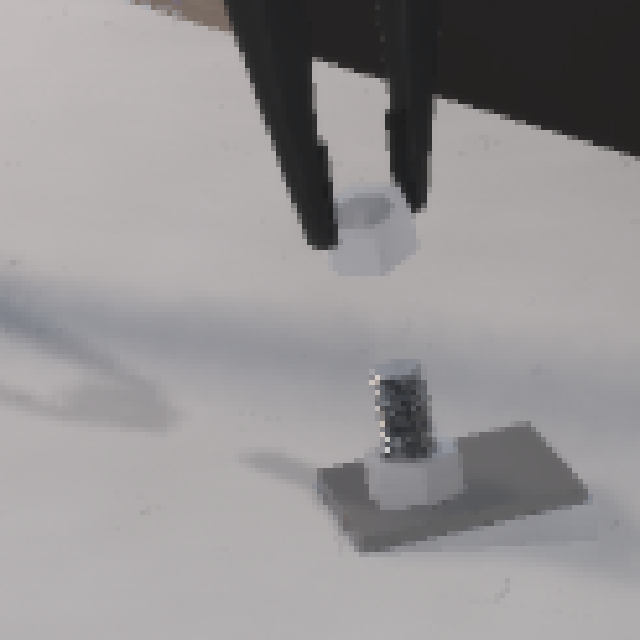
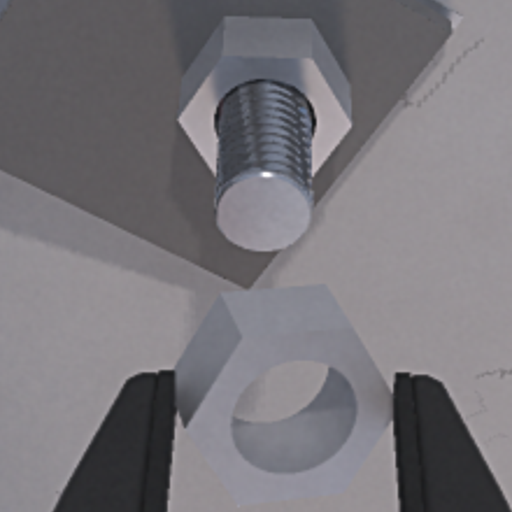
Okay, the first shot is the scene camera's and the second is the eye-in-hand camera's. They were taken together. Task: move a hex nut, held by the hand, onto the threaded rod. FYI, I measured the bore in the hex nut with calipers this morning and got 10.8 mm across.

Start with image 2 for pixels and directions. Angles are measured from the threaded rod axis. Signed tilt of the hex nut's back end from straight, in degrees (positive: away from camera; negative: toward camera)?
-12°
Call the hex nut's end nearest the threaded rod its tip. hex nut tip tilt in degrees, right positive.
-14
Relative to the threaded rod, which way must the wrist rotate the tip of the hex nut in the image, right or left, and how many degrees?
Right, 14 degrees
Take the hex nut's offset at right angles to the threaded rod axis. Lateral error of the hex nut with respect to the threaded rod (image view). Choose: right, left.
Right
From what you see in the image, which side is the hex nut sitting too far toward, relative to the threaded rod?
The right
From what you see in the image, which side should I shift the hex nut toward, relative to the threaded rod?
The left
